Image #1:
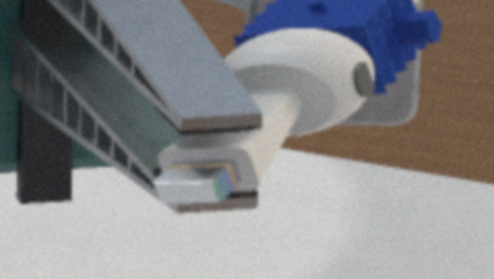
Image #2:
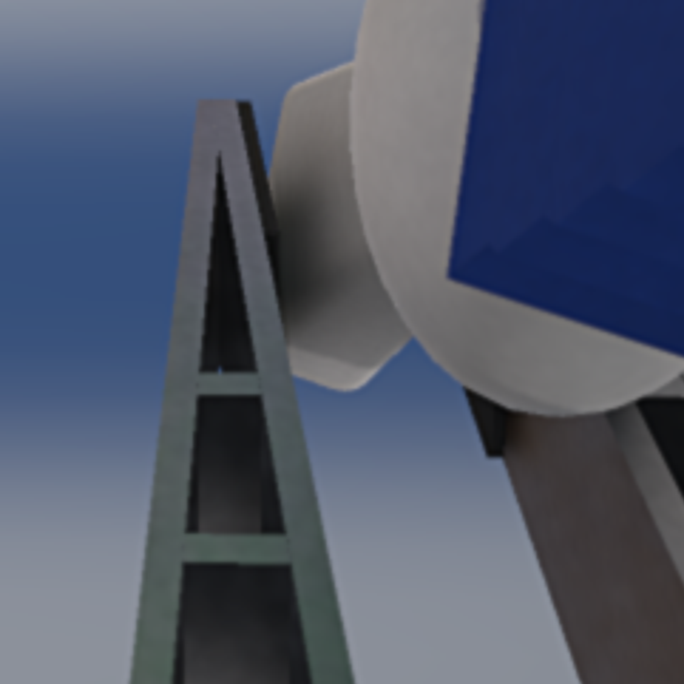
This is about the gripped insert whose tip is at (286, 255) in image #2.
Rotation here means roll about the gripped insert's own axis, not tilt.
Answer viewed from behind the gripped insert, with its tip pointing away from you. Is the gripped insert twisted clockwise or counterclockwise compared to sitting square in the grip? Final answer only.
clockwise

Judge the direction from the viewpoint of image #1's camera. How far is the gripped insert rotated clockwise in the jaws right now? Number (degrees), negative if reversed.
-16
